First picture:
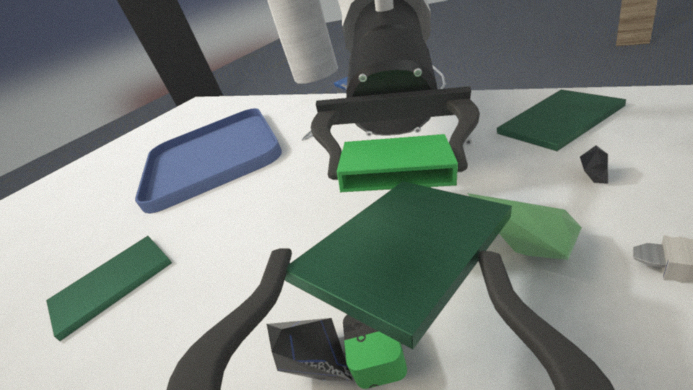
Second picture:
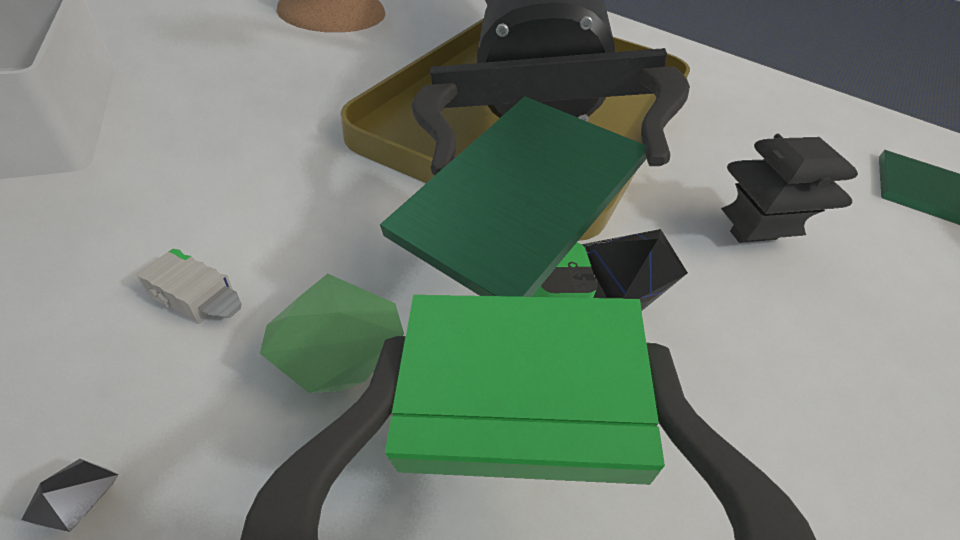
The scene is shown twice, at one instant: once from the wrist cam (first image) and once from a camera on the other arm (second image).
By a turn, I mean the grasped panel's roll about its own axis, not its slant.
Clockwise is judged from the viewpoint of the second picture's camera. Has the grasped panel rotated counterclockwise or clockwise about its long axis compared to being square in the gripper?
clockwise
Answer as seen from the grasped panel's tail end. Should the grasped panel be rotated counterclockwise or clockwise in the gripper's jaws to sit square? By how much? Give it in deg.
4.5° clockwise
